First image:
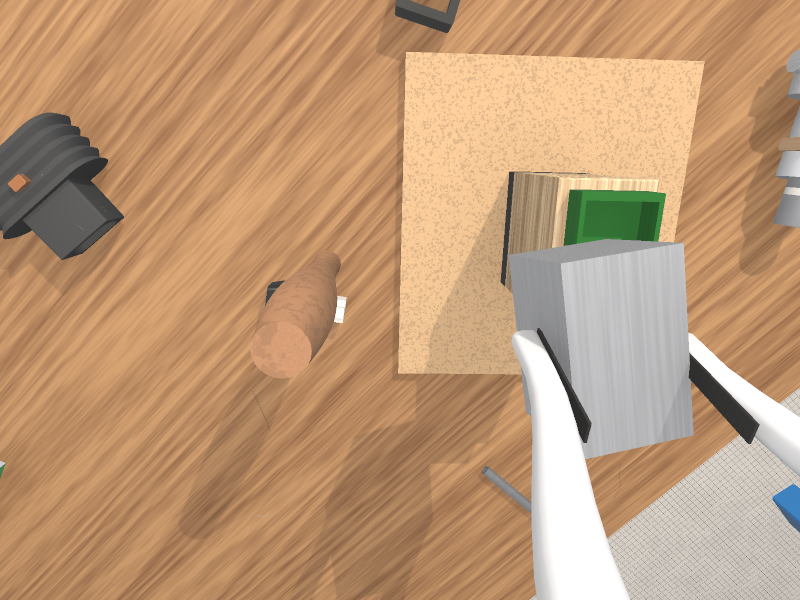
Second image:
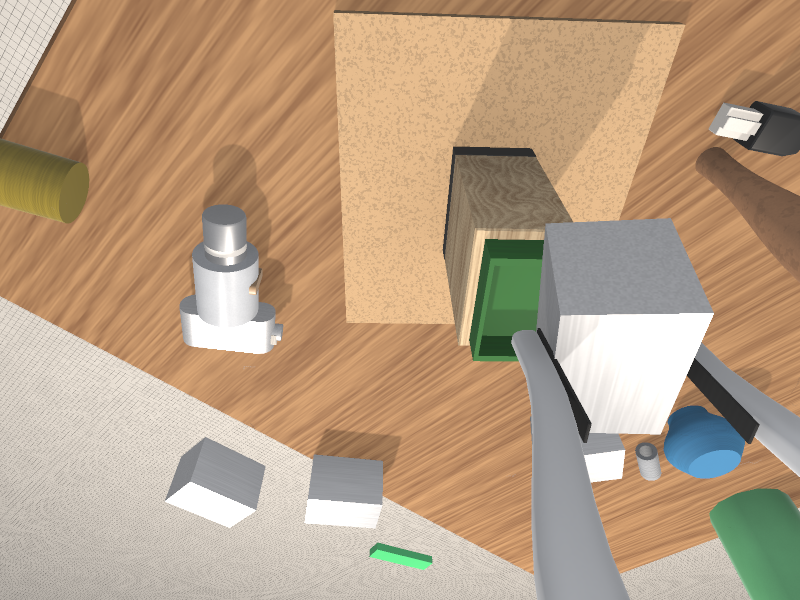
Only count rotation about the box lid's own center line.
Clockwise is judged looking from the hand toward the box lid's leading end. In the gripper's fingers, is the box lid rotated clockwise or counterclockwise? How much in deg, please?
counterclockwise, 10°
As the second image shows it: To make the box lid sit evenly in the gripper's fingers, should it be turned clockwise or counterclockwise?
clockwise
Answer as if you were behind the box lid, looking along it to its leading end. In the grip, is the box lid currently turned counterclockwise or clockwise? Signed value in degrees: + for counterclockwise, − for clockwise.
10
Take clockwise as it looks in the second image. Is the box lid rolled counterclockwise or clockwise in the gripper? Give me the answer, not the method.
counterclockwise
